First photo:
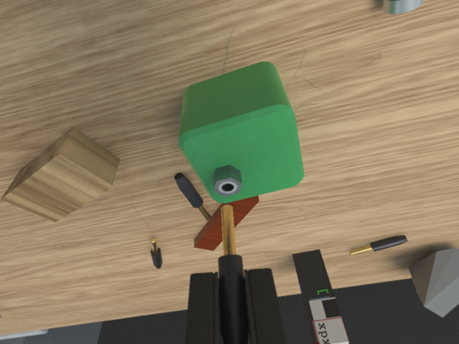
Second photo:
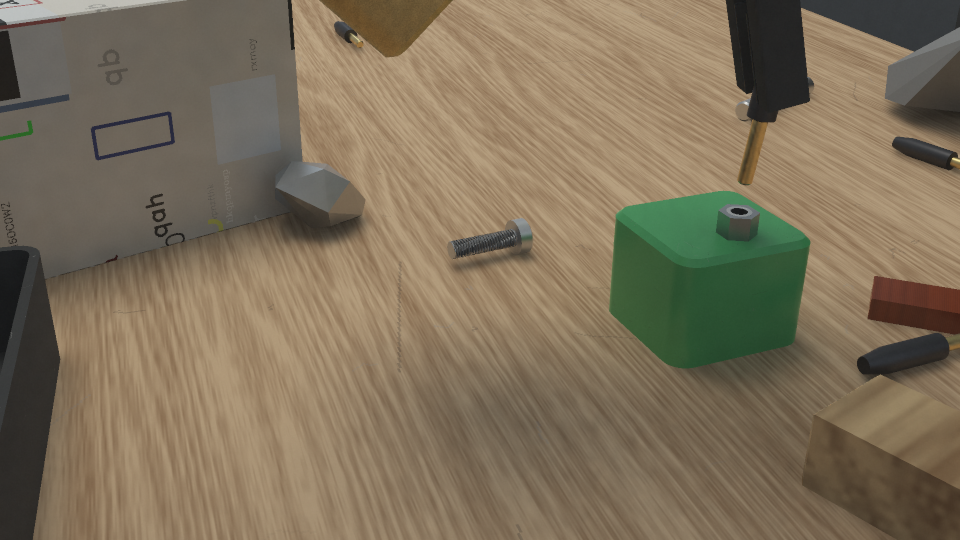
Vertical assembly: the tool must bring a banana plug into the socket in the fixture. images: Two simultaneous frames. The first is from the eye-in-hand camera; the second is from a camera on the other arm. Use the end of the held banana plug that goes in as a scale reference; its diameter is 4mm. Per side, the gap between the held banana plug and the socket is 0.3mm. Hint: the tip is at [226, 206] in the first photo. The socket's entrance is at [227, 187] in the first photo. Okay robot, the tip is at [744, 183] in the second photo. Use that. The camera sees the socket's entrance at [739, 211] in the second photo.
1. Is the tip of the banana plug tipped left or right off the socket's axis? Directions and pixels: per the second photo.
Left
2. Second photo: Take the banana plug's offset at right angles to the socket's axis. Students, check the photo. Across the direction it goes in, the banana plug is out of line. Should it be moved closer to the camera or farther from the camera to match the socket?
Farther
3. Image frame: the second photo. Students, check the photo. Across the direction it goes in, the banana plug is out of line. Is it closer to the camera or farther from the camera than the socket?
Closer
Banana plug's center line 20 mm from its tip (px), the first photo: [230, 265]
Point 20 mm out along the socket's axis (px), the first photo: [231, 236]
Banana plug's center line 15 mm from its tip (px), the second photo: [758, 128]
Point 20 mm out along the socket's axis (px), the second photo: [748, 140]
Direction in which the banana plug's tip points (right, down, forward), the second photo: [-0.14, 0.89, 0.43]
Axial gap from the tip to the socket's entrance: 8.4 mm
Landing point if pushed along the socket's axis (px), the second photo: [740, 212]
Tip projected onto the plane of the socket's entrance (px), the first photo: [225, 187]
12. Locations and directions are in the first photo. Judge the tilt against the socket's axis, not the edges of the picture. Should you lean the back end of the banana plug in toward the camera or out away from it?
toward
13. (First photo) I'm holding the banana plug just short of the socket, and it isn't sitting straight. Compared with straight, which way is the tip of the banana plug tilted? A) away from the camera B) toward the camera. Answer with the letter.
B
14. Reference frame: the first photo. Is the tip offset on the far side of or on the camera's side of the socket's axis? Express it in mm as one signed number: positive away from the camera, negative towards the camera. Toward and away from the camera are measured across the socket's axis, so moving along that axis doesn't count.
0.0
